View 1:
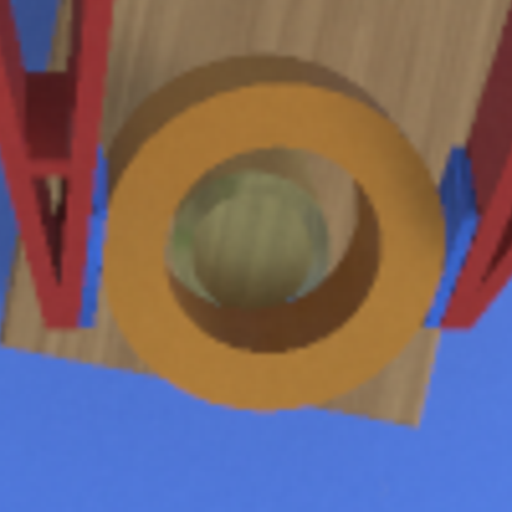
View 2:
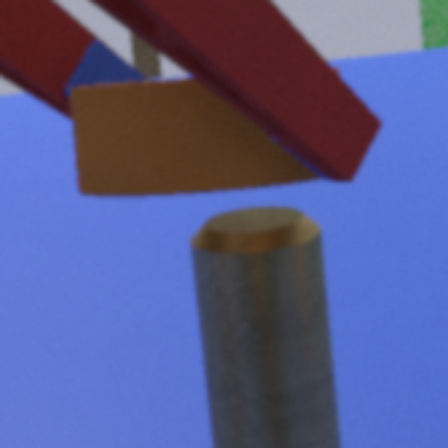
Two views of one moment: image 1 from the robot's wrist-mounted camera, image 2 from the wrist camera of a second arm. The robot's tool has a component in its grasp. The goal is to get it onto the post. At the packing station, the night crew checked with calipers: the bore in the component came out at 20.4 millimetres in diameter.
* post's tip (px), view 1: (251, 253)
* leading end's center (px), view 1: (254, 212)
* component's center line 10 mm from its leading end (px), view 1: (268, 243)
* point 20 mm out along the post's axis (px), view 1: (256, 297)
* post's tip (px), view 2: (253, 218)
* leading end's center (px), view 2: (212, 182)
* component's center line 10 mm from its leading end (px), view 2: (206, 99)
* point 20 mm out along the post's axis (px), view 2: (237, 59)
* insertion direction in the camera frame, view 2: [0.09, 0.97, 0.22]
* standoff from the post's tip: 5.8 mm
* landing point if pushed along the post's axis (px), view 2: (217, 228)
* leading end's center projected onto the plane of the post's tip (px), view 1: (253, 202)
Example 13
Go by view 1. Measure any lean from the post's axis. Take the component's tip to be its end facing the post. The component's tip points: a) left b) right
a
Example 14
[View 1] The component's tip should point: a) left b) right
b
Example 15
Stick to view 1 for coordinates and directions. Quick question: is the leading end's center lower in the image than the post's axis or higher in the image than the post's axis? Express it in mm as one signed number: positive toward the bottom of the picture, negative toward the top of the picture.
-5.4
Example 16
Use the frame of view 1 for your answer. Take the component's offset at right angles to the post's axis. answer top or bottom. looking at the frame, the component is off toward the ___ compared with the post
top
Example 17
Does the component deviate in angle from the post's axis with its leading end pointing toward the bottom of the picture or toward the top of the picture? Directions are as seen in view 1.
up
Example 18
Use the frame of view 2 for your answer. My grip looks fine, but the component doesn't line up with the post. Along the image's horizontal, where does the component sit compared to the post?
To the left of it.
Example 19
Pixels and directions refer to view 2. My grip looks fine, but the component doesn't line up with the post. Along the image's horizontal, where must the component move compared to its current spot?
To the right of it.
